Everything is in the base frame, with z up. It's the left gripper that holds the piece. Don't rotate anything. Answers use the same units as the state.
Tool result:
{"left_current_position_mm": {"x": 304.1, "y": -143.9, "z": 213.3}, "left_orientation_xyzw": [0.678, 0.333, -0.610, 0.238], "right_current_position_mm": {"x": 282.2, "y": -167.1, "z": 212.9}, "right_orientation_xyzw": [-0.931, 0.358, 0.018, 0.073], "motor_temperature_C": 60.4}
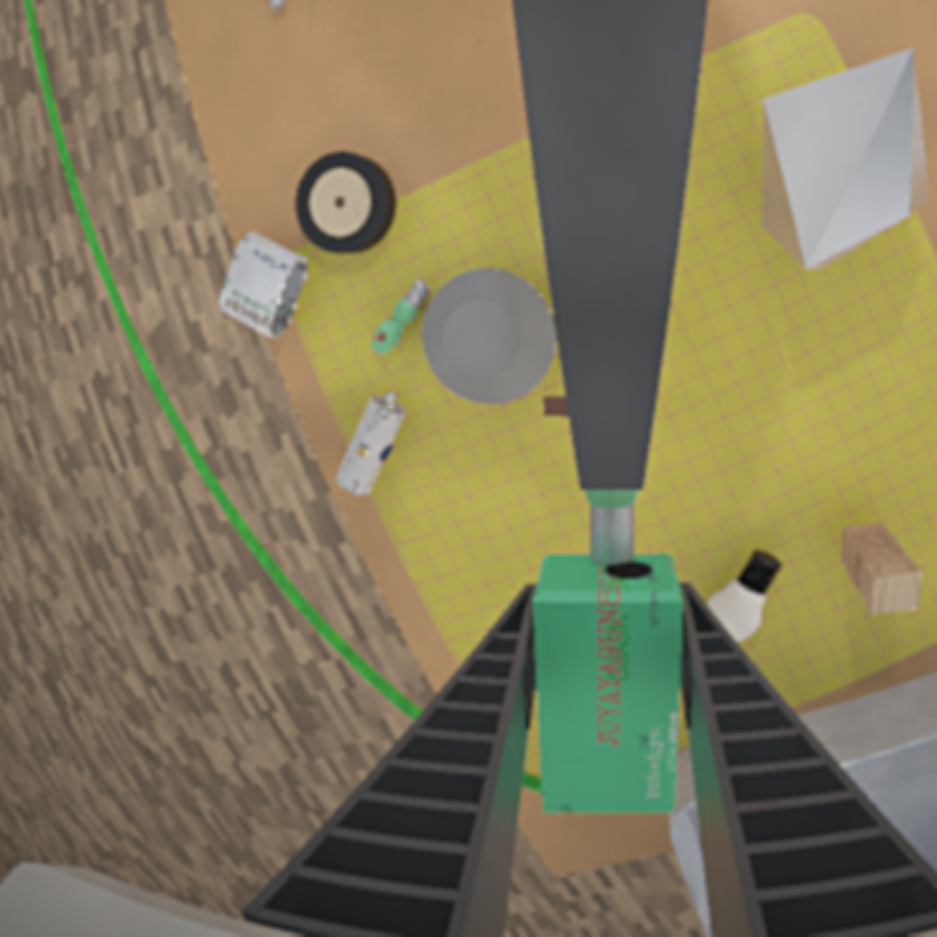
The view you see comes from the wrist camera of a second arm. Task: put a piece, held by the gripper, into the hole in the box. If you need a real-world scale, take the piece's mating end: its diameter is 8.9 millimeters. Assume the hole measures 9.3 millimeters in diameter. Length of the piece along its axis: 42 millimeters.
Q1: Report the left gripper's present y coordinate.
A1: -143.9 mm
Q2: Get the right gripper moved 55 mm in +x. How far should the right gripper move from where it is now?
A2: {"x": 55.0, "y": 0.0, "z": 0.0}
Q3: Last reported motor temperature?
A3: 60.4 C
